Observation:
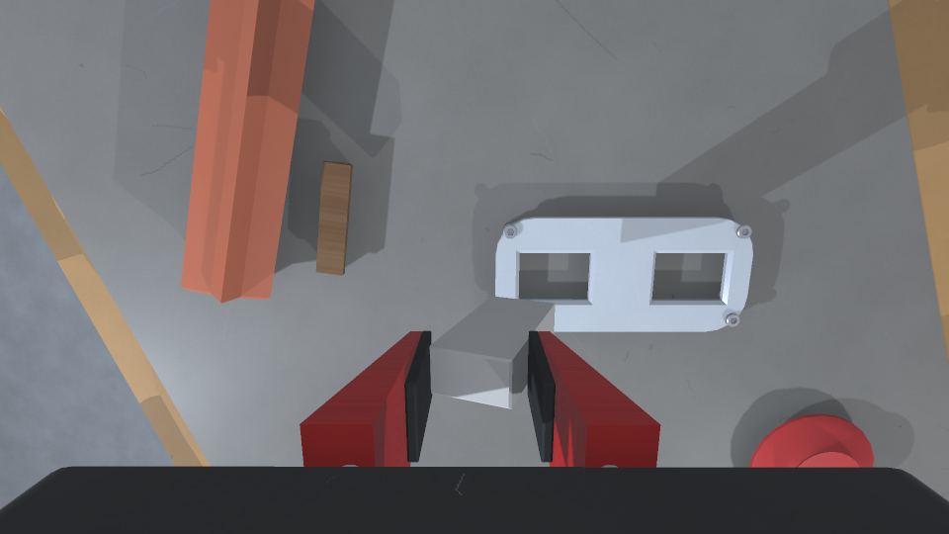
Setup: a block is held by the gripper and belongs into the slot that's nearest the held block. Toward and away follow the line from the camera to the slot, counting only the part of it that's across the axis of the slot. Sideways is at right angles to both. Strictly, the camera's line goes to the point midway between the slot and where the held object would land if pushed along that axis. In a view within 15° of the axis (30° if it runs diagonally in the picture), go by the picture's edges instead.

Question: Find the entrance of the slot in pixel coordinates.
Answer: (555, 277)
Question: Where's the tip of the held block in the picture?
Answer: (522, 317)
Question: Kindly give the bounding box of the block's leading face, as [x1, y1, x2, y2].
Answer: [493, 297, 553, 337]
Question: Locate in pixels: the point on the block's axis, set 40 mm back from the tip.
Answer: (479, 366)
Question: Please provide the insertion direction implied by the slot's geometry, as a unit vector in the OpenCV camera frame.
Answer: [0.00, -0.23, 0.97]
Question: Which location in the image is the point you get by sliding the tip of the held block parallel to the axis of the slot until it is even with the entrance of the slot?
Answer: (515, 291)
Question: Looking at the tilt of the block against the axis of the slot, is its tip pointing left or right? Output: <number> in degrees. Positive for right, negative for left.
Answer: 20
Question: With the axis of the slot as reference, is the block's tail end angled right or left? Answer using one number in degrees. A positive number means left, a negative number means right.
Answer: 20
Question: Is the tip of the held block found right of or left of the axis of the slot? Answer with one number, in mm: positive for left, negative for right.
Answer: 17
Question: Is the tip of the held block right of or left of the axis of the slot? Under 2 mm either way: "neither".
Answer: Left
